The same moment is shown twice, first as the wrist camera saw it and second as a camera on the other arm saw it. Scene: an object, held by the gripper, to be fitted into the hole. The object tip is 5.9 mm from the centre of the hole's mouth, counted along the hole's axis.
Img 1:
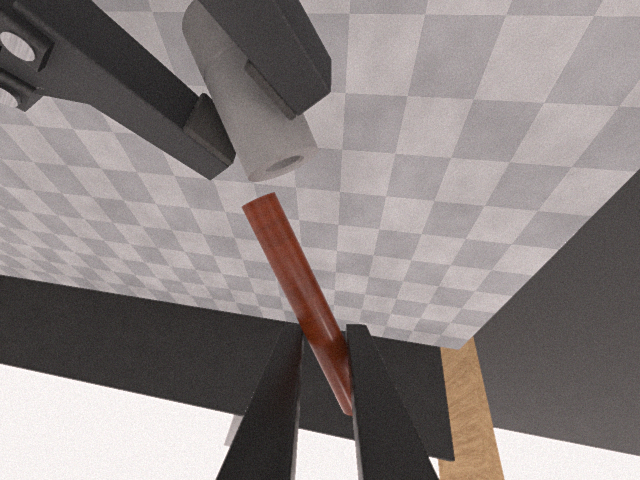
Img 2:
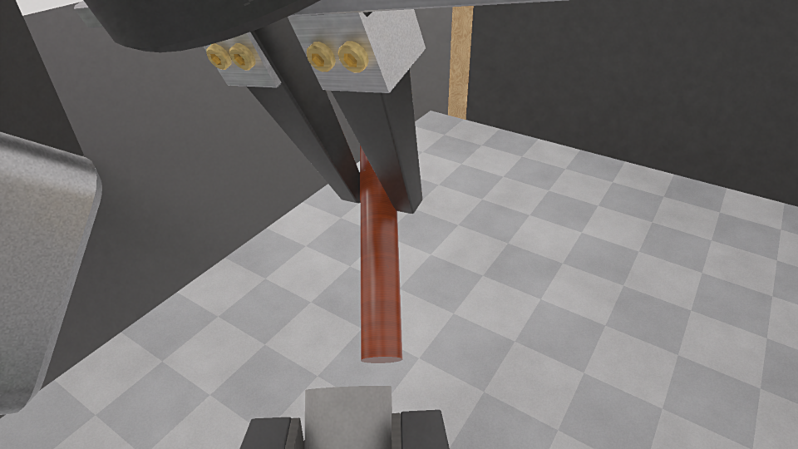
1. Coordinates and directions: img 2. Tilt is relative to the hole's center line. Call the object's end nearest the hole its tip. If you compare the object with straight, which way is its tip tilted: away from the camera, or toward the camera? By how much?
Toward the camera, 3.7 degrees
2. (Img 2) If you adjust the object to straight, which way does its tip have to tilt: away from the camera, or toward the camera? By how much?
Away from the camera, 3.7 degrees
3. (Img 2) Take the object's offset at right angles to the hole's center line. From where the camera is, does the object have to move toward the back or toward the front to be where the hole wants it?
back
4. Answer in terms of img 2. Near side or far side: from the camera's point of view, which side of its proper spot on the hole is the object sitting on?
Near side
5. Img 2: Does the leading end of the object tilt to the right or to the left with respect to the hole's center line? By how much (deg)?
left, 1.0°
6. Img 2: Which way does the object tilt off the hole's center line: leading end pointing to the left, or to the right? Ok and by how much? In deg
left, 1.0°
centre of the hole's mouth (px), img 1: (284, 165)
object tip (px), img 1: (258, 199)
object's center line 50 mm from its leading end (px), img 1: (332, 352)
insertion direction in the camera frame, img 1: [-0.40, -0.91, -0.07]
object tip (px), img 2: (381, 360)
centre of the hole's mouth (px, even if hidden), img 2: (348, 388)
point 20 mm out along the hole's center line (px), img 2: (347, 307)
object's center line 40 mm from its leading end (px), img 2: (378, 209)
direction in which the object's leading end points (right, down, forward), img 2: [0.03, 0.92, -0.40]
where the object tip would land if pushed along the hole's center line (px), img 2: (382, 385)
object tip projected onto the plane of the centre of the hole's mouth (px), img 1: (249, 180)
